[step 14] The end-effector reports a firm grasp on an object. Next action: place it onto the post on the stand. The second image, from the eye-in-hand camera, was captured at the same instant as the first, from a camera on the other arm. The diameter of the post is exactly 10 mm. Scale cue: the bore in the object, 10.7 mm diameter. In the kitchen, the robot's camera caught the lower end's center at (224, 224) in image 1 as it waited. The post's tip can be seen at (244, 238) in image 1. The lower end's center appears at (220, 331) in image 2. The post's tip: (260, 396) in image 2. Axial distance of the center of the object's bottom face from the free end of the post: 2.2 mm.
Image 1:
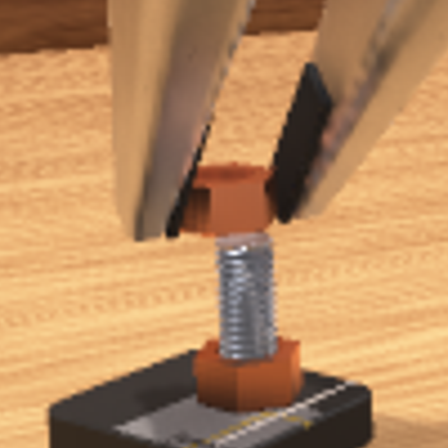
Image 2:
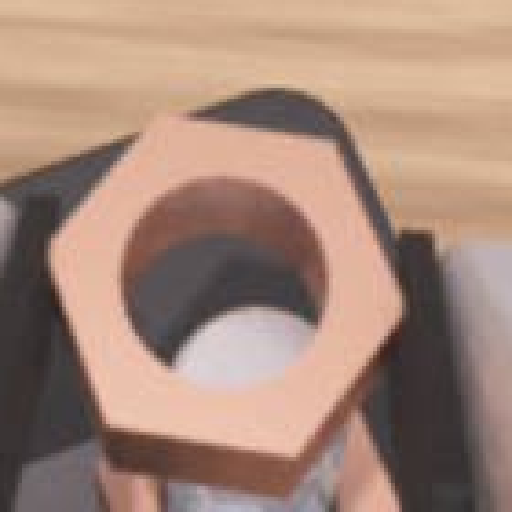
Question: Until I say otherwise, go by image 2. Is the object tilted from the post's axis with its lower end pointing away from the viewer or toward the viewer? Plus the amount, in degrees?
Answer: 0°
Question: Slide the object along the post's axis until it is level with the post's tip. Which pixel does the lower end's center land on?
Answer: (219, 344)
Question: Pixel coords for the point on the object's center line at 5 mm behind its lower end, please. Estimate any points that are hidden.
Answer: (222, 301)
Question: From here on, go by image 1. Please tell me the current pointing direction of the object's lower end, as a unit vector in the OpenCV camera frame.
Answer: [-0.01, 0.97, 0.26]
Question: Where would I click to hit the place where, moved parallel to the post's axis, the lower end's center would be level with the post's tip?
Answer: (225, 236)
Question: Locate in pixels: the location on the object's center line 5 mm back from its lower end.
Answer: (223, 195)
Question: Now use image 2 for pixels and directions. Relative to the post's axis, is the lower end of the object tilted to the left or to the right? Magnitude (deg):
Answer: 0°
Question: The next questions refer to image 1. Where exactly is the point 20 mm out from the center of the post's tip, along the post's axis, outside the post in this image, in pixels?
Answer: (239, 120)
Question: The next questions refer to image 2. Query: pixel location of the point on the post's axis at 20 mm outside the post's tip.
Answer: (274, 271)
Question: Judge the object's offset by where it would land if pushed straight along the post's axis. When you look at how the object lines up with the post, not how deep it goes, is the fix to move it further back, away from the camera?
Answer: No
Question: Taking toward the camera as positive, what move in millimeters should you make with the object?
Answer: 2.5 mm
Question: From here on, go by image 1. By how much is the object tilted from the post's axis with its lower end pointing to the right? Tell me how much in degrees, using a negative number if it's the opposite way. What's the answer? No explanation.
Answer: 0
